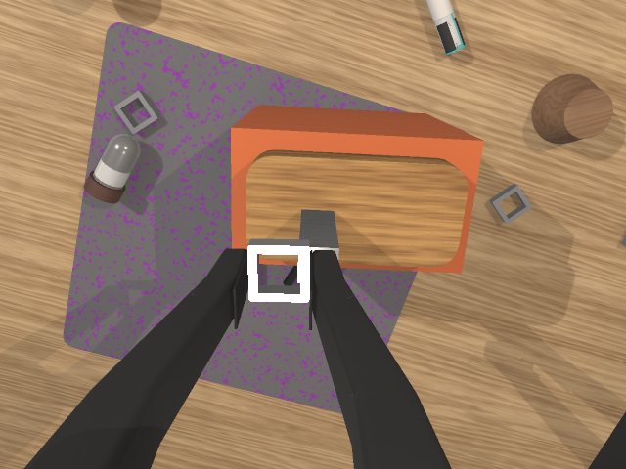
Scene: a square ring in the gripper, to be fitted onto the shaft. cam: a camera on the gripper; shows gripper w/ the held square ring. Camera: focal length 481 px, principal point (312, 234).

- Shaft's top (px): (318, 266)
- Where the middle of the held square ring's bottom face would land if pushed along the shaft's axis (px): (280, 265)
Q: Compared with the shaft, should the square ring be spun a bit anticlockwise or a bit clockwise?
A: clockwise
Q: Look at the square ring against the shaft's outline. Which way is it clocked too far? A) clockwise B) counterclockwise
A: B
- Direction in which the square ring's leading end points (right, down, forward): [0.00, -0.34, 0.94]
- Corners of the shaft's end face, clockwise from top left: (298, 246), (339, 248), (336, 285), (297, 283)
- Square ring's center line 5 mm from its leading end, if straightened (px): (279, 272)
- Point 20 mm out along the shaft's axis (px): (318, 288)
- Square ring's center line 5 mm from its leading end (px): (279, 272)
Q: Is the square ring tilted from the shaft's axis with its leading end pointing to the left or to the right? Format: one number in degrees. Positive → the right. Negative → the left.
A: 0
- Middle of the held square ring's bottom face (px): (280, 266)
